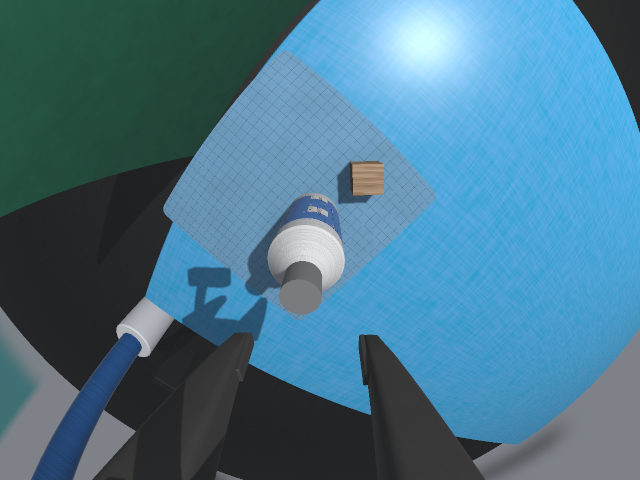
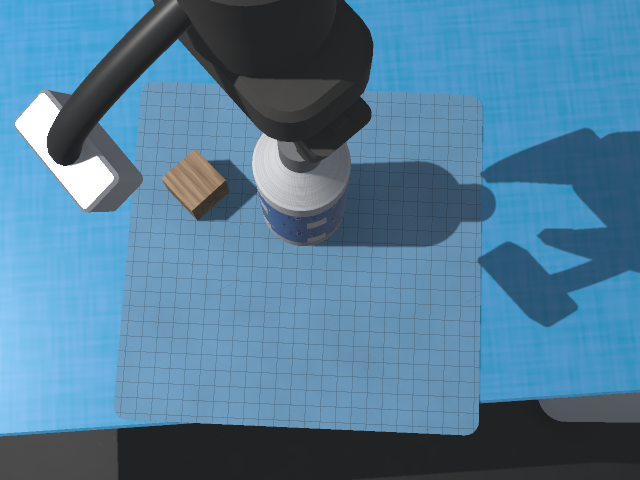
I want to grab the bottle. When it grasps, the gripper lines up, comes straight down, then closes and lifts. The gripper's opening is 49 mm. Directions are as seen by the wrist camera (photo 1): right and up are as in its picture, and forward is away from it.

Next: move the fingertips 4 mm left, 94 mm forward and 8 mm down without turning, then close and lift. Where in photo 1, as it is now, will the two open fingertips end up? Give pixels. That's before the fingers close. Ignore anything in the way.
(276, 306) and (336, 306)

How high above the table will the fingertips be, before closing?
143 mm

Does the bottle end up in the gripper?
No.
